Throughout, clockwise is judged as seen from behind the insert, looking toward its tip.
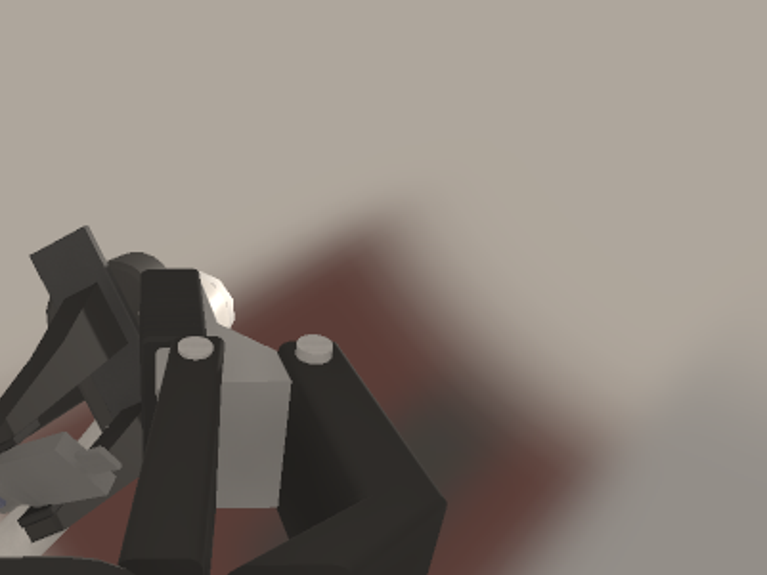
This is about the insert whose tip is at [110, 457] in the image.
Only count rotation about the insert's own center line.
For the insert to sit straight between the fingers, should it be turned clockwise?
No
